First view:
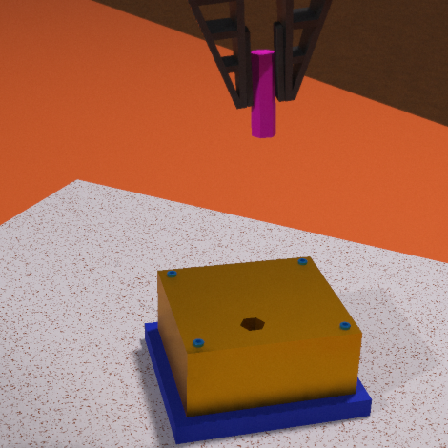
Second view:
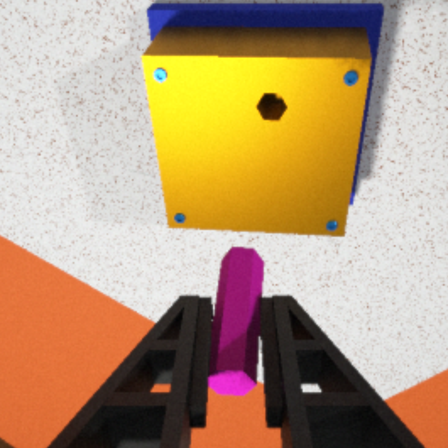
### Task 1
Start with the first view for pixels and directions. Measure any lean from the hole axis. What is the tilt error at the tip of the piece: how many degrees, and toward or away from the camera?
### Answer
3.3° toward the camera
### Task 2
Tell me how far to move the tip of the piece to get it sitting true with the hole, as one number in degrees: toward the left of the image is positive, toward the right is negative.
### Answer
3.5°
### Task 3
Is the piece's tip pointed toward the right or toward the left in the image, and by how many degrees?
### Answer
Toward the right, 3.5°
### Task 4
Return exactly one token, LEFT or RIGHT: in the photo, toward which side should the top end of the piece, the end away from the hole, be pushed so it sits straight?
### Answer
RIGHT
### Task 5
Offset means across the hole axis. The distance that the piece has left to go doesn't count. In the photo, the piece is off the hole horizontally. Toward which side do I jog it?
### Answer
The left side
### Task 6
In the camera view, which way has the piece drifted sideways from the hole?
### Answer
To the right
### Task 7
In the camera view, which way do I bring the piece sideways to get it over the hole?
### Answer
To the left
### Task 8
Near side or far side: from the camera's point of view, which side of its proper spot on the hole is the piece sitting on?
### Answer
Near side
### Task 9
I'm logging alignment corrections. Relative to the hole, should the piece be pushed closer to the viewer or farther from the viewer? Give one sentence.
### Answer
It should be pushed farther from the viewer.
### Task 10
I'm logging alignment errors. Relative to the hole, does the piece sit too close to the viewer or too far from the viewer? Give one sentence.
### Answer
It sits too close to the viewer.
